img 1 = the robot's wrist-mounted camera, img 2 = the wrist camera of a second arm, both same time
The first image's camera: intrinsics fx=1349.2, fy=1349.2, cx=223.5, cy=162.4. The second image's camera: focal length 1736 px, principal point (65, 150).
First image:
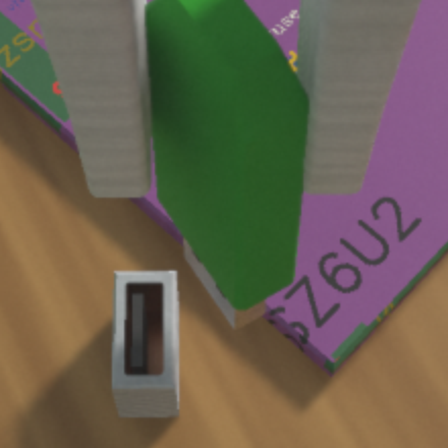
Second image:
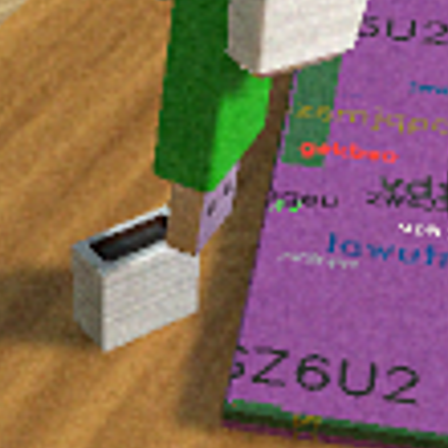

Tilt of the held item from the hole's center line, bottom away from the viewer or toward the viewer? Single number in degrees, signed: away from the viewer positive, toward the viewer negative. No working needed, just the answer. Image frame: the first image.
-6

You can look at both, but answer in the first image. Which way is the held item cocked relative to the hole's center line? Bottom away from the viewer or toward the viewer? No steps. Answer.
Toward

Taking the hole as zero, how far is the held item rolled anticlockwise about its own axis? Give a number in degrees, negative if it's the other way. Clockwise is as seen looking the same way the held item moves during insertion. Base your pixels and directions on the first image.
31

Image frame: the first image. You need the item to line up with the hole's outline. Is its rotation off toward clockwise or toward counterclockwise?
It's off toward counterclockwise.

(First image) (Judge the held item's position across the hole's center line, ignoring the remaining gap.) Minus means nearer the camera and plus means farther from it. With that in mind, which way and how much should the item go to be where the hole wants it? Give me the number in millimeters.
-2.0 mm

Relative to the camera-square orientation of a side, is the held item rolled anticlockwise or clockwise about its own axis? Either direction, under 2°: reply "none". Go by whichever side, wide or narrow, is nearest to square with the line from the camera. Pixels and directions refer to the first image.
Anticlockwise

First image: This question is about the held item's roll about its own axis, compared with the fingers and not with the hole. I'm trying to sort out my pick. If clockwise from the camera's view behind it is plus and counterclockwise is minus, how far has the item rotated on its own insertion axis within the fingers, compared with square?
-31°

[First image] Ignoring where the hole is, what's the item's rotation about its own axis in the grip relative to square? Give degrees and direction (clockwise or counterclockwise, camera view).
31° counterclockwise
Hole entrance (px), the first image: (144, 327)
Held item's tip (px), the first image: (224, 284)
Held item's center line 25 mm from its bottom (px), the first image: (224, 179)
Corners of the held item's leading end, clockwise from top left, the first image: (183, 256), (214, 239), (266, 313), (235, 331)
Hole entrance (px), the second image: (135, 238)
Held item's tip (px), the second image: (198, 228)
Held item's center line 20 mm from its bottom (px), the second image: (216, 97)
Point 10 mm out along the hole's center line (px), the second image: (136, 179)
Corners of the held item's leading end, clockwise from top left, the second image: (200, 200), (231, 210), (195, 258), (163, 246)
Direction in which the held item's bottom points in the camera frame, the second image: [-0.07, 0.83, 0.56]
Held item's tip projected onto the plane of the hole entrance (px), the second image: (196, 272)
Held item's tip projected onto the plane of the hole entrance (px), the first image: (224, 305)

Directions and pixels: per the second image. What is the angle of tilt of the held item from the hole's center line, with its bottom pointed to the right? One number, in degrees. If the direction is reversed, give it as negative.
-5
